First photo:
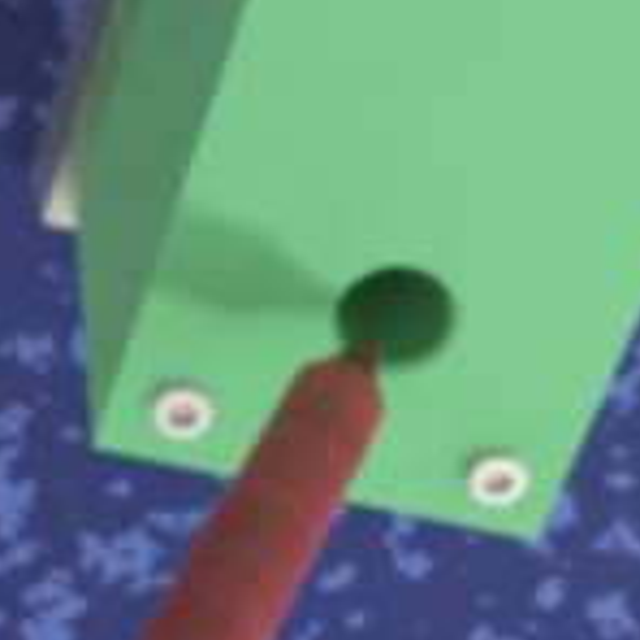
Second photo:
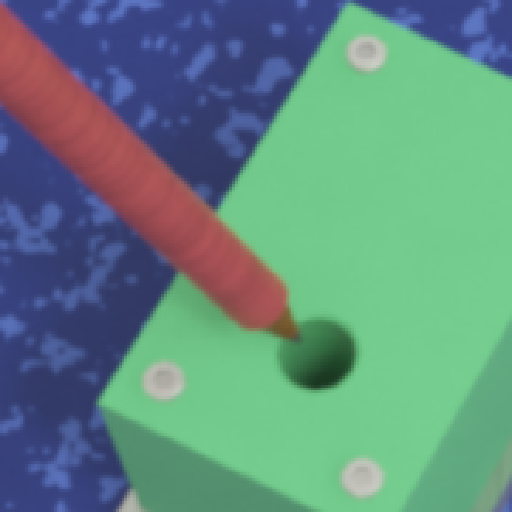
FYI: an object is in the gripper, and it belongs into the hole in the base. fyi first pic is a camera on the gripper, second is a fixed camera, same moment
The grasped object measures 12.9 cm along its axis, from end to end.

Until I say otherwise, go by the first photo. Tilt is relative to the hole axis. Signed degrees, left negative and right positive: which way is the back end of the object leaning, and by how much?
-23°
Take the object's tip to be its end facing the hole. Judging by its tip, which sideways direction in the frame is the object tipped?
Right
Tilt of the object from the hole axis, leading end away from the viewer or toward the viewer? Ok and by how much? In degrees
away, 8 deg
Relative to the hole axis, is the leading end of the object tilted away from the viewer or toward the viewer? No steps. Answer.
away
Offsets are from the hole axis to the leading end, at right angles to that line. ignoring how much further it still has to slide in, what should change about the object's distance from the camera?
make it farther
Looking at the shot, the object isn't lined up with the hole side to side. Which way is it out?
Left
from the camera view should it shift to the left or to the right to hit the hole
to the right
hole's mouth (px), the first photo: (394, 320)
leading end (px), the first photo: (373, 335)
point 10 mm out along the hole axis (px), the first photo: (414, 398)
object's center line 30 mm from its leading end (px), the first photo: (244, 568)
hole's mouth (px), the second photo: (316, 352)
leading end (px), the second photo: (299, 340)
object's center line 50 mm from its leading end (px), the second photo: (60, 112)
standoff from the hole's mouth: 2.2 mm
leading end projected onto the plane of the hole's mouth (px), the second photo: (300, 347)
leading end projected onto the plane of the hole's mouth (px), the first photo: (369, 319)
